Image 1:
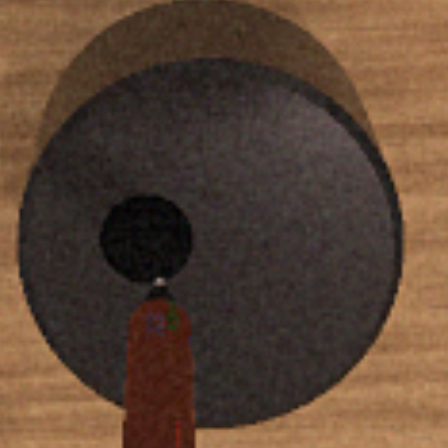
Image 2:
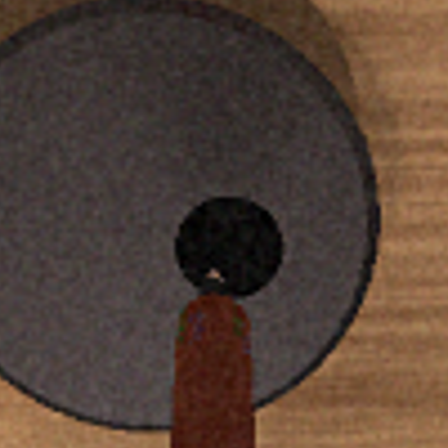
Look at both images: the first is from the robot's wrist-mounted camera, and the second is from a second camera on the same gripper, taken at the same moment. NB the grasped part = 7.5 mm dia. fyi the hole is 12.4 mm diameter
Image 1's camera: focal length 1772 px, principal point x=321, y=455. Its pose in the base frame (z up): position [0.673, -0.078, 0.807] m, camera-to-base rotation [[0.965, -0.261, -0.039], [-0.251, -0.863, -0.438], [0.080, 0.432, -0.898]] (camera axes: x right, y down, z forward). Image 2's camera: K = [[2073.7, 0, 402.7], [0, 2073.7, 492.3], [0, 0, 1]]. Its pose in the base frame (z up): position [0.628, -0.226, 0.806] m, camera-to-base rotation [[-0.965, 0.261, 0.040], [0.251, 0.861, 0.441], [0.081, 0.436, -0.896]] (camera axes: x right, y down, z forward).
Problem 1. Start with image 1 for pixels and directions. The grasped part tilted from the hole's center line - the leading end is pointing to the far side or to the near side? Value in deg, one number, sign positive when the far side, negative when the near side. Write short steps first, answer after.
If it were straight, the grasped part would be seen about 20° from end-on
It's seen about 20° from end-on
Its tail end leans 20 - 20 = 0°
So: 0
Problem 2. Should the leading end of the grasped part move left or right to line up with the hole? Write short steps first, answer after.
Leading end at x=159, y=280, hole at x=146, y=239
Gap along the axis ≈ 12.0 mm
Pushed straight in, it lands at x=160, y=249
Its miss has a component of 13.3 px right
Scale that way ≈ 7.54 px/mm
Offset = 13.3 / 7.54 = 1.8 mm
So: left
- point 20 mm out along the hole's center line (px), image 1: x=145, y=292
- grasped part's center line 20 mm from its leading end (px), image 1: x=159, y=339
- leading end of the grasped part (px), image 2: x=213, y=273
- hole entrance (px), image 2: x=229, y=248
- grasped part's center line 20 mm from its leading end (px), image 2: x=213, y=341
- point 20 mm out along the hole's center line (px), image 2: x=230, y=310
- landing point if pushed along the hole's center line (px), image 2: x=214, y=237
